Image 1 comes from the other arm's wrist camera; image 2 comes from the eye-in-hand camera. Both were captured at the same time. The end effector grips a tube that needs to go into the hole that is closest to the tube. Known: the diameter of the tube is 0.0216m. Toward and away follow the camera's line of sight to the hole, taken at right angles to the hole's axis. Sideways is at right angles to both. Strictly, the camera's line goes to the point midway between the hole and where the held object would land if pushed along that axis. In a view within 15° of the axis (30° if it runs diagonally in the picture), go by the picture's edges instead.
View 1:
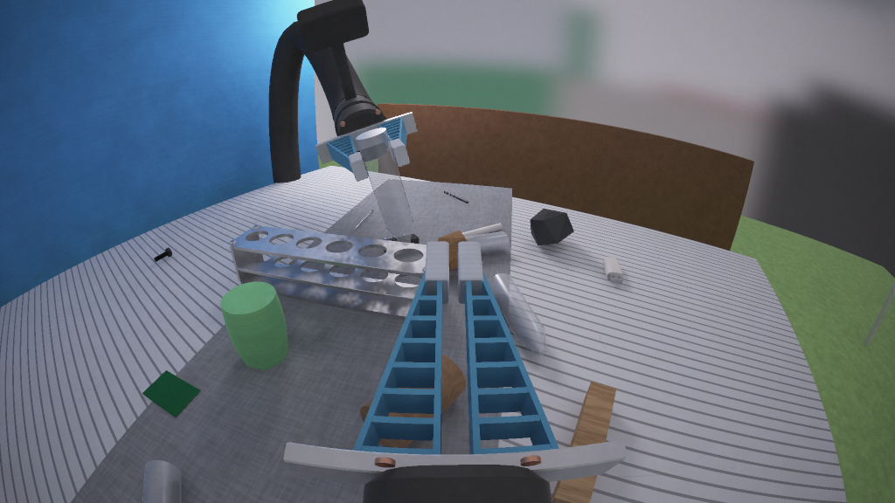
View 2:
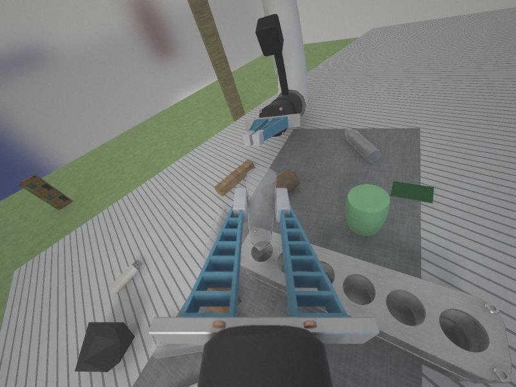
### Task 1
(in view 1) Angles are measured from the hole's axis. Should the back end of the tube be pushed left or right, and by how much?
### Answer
Right, 15°
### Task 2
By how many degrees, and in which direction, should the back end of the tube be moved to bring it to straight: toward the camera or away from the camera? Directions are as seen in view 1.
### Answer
7°, away from the camera
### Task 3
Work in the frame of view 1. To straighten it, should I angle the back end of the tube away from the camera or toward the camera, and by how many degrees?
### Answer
Away from the camera, 7 degrees
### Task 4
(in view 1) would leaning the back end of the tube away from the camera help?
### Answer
yes
